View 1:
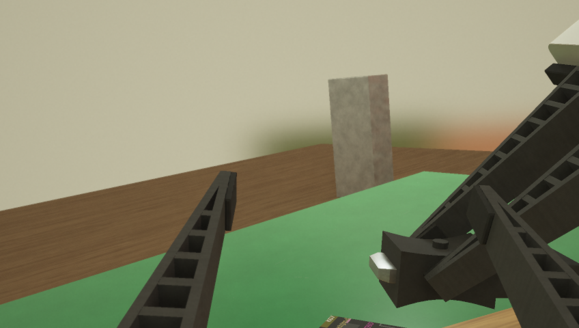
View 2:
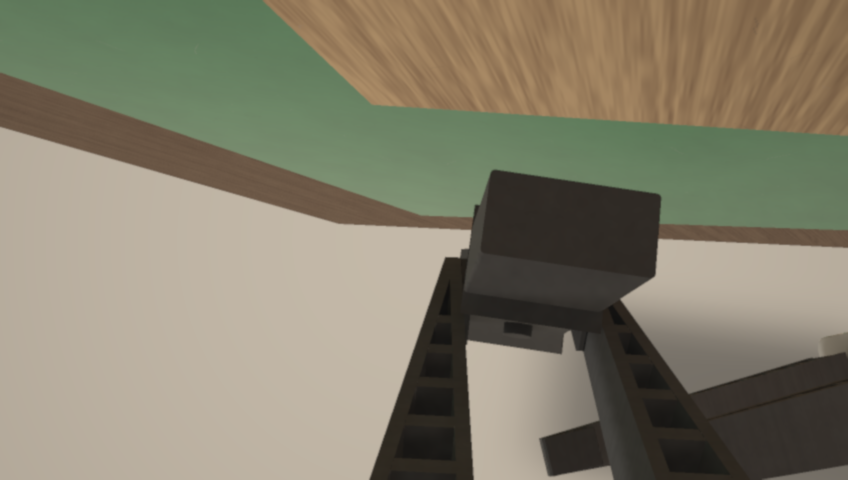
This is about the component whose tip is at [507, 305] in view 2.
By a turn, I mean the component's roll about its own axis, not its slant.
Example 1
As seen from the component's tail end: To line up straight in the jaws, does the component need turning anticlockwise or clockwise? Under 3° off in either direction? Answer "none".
anticlockwise
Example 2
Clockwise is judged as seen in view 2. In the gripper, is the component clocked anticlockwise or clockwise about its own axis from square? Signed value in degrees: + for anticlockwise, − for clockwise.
-5
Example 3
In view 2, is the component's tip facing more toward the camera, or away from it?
away
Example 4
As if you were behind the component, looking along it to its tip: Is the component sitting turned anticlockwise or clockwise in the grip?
clockwise
